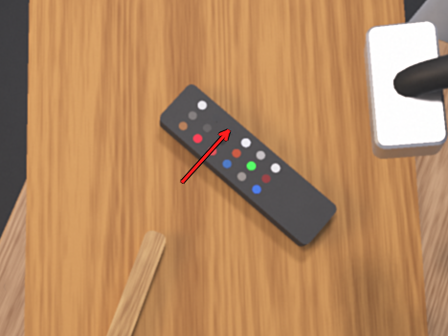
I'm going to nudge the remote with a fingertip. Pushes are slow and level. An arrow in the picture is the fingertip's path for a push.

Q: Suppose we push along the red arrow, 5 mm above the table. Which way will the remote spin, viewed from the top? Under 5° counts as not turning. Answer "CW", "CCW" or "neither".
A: CW
